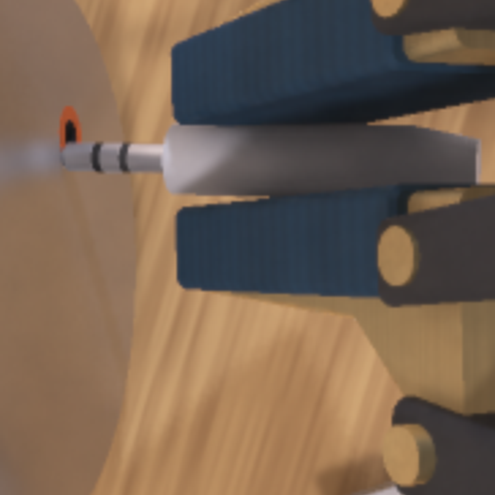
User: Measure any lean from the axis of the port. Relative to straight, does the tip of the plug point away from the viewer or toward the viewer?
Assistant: away

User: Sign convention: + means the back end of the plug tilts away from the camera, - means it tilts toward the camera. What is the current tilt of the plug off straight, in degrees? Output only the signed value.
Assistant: -5

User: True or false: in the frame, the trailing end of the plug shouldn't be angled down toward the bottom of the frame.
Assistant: True

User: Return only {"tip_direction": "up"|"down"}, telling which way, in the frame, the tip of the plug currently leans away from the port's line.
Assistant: {"tip_direction": "up"}

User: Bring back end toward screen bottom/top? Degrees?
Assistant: Toward screen top, 4°

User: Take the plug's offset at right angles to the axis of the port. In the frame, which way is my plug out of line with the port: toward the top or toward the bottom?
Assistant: bottom

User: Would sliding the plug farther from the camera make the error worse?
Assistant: No

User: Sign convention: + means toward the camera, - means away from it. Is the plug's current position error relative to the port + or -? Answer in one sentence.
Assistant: The error is +.

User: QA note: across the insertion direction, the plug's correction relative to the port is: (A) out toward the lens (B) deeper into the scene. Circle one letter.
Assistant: B
